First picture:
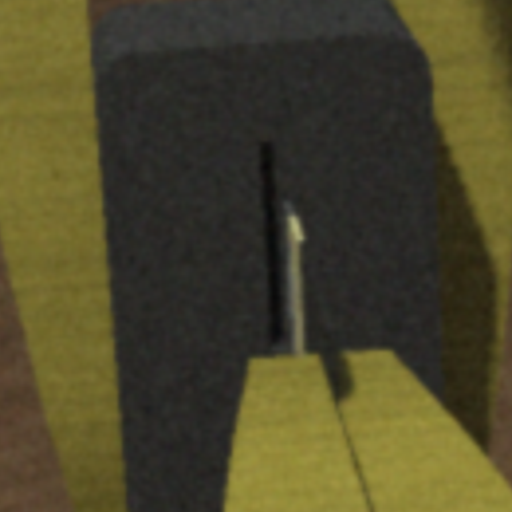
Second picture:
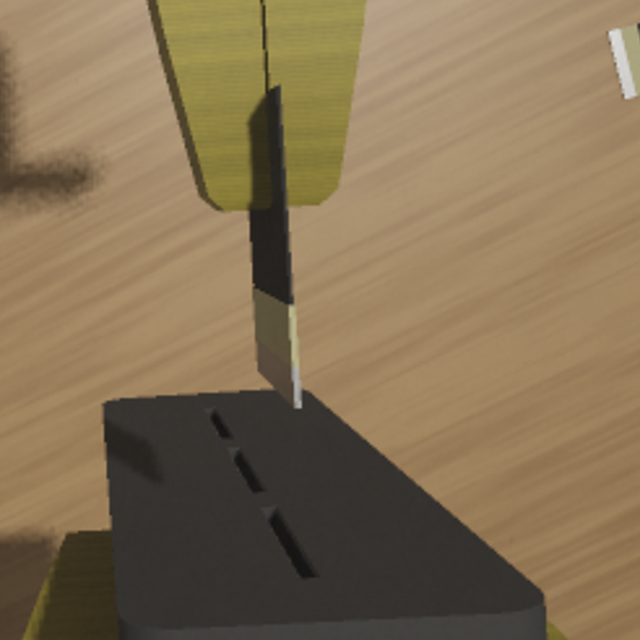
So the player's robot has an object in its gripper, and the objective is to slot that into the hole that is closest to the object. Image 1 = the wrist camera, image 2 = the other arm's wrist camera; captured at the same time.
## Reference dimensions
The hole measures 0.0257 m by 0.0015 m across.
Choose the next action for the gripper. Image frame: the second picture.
It's lined up and straight, so guide it straight in.

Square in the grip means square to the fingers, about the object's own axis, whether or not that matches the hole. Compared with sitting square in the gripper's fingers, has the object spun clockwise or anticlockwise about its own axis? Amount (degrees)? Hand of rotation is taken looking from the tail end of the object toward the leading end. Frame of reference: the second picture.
0°
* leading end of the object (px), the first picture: (292, 309)
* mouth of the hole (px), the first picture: (273, 246)
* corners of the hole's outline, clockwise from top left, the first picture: (261, 142), (274, 141), (285, 347), (273, 348)
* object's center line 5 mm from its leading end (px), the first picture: (299, 331)
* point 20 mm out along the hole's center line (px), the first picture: (297, 324)
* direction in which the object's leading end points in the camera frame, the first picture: [0.03, -0.24, 0.97]
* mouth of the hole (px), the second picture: (286, 538)
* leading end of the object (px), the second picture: (277, 387)
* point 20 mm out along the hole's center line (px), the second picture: (275, 355)
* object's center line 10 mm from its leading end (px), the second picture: (271, 294)
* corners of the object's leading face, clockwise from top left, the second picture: (258, 371), (263, 371), (300, 407), (294, 407)
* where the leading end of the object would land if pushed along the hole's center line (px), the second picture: (286, 538)
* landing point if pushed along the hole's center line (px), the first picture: (273, 246)
